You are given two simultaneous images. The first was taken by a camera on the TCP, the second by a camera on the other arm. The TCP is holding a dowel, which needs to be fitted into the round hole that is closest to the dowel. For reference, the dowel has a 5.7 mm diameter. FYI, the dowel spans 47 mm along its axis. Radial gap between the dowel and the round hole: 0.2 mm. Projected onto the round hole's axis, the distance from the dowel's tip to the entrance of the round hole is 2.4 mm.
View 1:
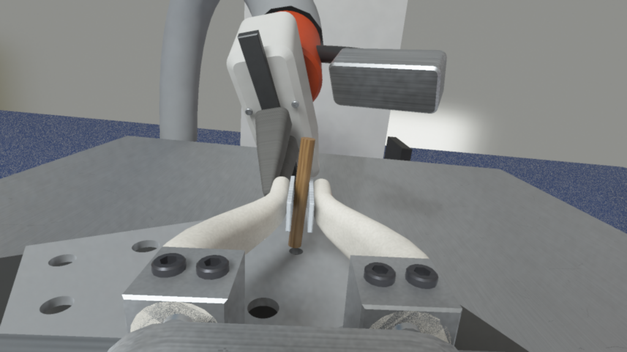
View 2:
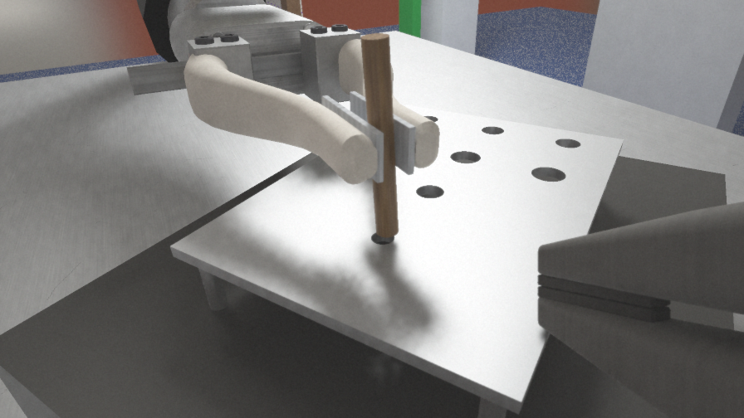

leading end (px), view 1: (294, 244)
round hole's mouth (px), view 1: (296, 251)
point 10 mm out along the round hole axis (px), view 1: (297, 230)
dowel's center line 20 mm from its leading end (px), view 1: (300, 202)
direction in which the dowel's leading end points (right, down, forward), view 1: [-0.13, 0.95, 0.29]
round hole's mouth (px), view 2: (382, 237)
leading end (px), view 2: (387, 230)
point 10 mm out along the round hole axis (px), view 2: (381, 204)
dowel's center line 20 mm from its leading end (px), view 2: (382, 159)
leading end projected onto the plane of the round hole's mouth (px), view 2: (387, 238)
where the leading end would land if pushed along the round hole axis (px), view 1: (294, 249)
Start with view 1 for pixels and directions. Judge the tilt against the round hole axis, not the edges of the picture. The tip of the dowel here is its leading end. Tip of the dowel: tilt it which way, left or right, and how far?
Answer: 2.1° to the right
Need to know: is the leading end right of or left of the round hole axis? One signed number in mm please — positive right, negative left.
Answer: -1
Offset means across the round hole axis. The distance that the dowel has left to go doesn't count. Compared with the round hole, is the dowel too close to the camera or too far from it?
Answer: Too far
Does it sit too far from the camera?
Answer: Yes.
